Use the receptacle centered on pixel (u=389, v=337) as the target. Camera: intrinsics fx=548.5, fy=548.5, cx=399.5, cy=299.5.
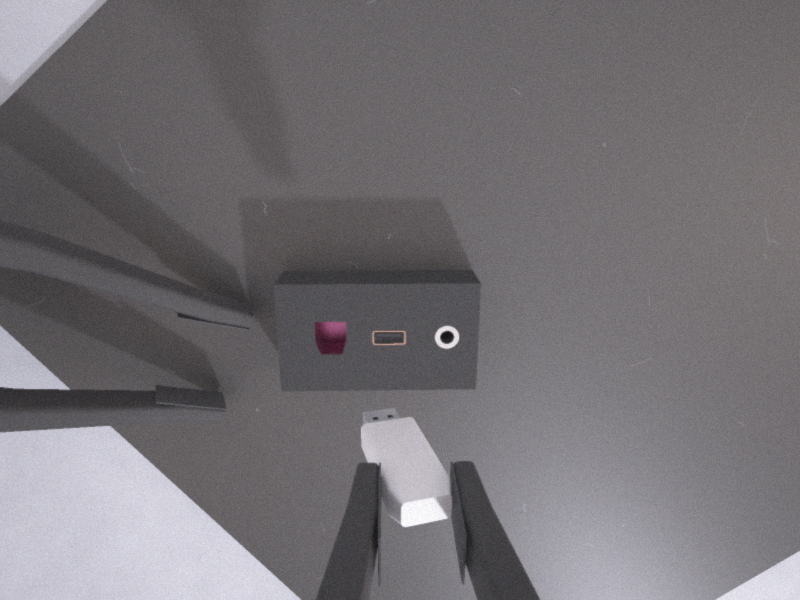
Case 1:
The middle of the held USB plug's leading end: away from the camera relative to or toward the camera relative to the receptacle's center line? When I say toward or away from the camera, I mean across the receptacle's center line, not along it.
Away

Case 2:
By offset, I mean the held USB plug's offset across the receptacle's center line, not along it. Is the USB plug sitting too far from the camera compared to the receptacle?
Yes

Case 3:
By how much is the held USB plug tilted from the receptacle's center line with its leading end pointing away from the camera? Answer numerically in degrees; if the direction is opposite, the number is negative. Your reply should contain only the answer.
-1
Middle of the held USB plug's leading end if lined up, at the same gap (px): [390, 374]
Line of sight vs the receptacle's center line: 21°
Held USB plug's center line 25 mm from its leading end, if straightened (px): [378, 454]

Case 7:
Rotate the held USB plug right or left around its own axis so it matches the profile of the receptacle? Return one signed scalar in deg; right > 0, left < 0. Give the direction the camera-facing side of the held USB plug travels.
0
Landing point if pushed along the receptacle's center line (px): [379, 373]
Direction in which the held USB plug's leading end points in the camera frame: [-0.28, -0.30, 0.91]

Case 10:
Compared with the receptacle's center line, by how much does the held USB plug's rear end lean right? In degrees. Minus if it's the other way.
15

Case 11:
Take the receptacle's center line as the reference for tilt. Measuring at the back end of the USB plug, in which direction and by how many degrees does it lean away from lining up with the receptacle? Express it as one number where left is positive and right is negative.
-15°
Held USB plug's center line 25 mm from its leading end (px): [398, 453]
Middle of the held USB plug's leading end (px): [378, 415]
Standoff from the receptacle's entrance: 35.2 mm
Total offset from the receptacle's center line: 16.6 mm
